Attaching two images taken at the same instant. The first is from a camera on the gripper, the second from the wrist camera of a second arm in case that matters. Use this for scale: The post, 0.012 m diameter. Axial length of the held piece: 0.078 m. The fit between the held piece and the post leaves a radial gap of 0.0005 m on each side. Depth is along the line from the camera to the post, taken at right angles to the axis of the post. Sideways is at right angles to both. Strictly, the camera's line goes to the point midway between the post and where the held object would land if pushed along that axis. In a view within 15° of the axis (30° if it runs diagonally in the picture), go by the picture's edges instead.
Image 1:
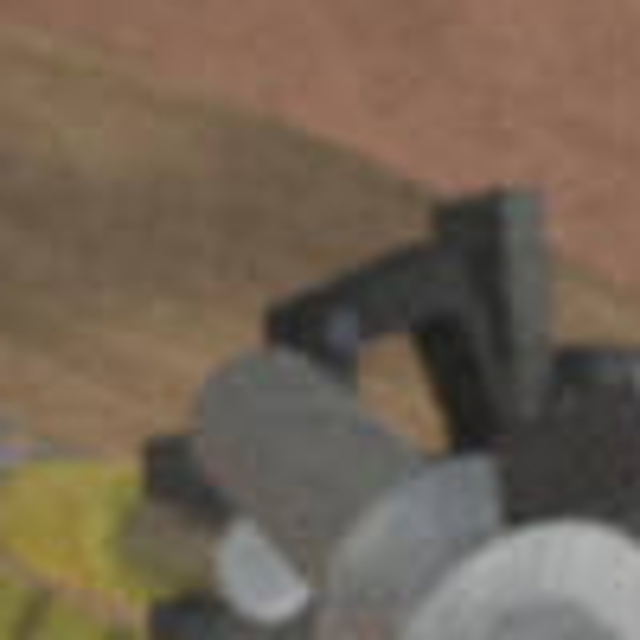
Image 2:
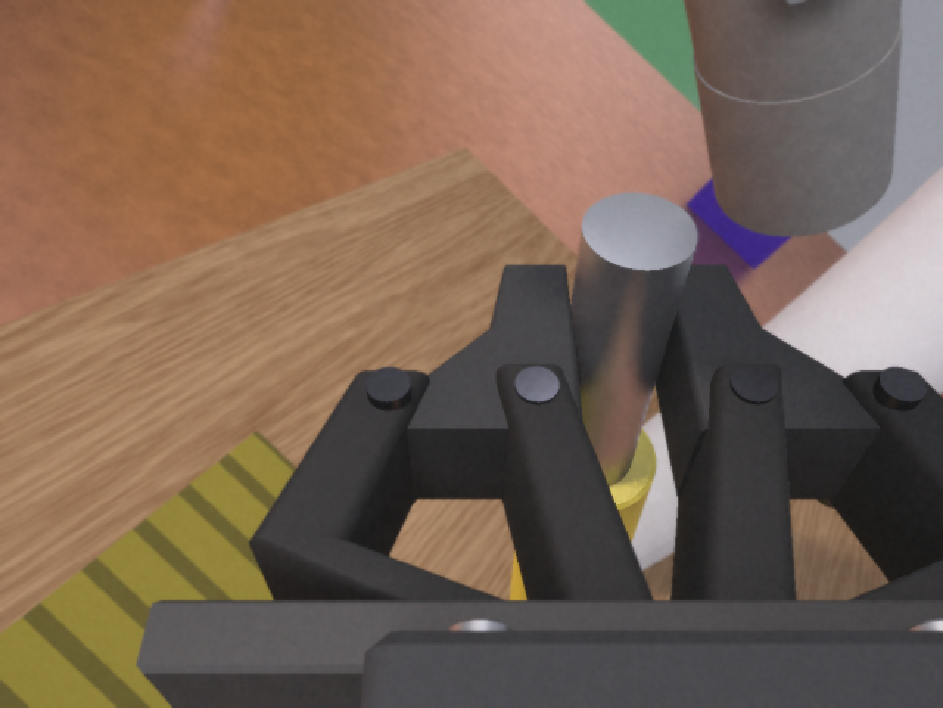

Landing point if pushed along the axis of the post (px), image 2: (784, 214)
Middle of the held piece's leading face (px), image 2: (799, 176)
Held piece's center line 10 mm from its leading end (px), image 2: (795, 96)
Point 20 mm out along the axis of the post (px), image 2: (678, 51)

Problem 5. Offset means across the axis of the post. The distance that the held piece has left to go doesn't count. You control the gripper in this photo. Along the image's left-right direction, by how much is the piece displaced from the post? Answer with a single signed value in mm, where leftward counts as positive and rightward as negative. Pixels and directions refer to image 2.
-13.7 mm

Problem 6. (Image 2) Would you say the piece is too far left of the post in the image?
No
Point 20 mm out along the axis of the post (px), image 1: (339, 582)
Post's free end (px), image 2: (639, 229)

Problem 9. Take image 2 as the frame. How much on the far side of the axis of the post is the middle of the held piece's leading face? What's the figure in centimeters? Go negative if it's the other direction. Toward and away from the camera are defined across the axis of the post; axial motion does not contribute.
0.79

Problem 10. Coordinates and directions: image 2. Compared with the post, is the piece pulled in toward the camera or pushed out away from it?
Pushed out
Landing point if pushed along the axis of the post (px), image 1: (242, 421)
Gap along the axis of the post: 0.51 cm

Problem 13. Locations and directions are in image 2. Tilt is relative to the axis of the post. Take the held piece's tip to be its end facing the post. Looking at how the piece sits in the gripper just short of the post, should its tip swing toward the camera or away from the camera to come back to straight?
Its tip should swing 10° toward the camera.
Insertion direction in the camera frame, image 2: [0.00, 0.63, 0.78]
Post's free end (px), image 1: (268, 565)
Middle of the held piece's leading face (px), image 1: (259, 421)
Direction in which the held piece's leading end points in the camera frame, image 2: [0.35, 0.55, 0.76]

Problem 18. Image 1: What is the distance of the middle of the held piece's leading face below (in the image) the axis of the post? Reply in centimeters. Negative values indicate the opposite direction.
-1.52

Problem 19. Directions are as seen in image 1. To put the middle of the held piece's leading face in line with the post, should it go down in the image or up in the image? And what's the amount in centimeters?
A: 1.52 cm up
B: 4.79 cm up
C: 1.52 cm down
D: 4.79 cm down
C

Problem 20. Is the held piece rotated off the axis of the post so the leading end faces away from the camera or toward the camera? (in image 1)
Toward

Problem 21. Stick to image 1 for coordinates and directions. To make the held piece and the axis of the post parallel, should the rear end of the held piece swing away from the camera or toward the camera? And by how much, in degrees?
5 degrees toward
